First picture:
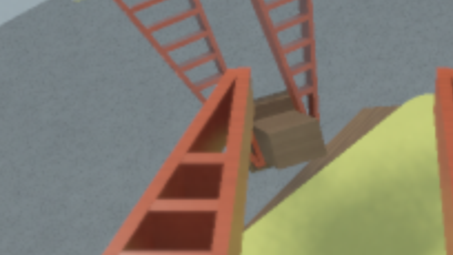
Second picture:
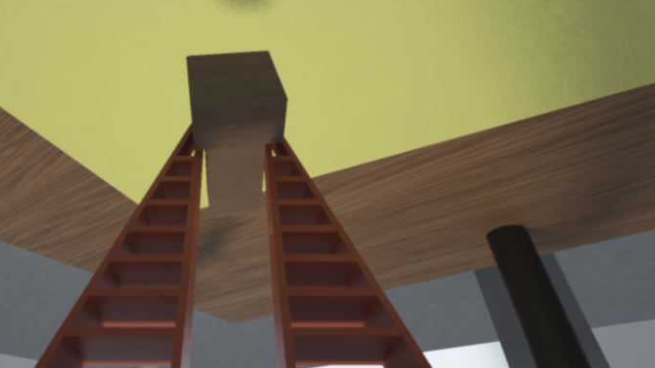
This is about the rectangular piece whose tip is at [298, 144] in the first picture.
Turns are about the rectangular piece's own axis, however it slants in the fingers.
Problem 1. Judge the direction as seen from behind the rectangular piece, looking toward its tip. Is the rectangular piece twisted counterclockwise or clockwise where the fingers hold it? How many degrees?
8° counterclockwise
